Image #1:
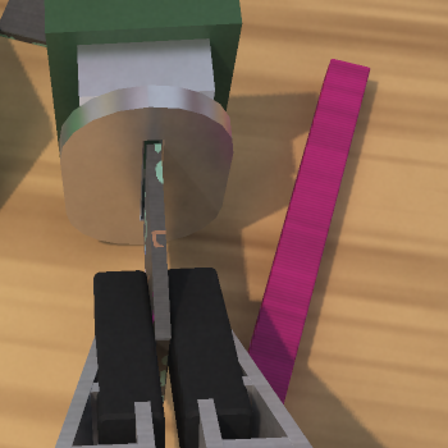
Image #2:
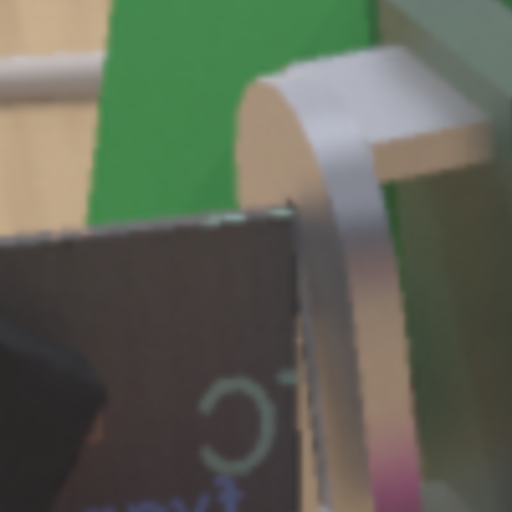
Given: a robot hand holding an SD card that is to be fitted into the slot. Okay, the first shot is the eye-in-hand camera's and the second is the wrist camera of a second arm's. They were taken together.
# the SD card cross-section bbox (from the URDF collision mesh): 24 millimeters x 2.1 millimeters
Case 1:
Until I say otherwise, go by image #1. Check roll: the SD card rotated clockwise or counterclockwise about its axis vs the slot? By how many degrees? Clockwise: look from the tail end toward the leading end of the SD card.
0.2° clockwise
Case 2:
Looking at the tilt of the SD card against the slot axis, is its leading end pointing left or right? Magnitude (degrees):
1.3° right
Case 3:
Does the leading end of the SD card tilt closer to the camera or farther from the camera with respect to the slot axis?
Farther
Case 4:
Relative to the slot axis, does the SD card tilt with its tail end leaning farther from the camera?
No
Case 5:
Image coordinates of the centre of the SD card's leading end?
(151, 189)
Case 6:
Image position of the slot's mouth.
(151, 183)
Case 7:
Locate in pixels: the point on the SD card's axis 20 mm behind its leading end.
(156, 300)
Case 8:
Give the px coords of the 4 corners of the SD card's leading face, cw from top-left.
(146, 143), (160, 143), (155, 229), (143, 229)
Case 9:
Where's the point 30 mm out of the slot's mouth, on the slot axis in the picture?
(163, 360)
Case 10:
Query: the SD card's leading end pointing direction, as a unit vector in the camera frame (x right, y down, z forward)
[-0.01, -0.89, 0.45]
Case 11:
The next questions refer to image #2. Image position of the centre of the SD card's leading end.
(295, 363)
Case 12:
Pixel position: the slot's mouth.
(309, 361)
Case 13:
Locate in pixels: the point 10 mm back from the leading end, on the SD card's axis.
(164, 379)
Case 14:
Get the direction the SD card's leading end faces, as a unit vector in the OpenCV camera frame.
[0.93, -0.16, 0.33]
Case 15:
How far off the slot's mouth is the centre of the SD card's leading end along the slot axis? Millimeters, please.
1.1 mm
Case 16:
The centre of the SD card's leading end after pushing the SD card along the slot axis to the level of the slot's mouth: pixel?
(309, 360)
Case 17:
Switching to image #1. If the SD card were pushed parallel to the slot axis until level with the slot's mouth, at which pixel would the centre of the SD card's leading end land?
(151, 183)
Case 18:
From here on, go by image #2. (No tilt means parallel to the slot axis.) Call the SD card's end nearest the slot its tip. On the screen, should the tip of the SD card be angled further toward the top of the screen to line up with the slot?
Yes
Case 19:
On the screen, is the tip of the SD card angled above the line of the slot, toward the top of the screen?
No
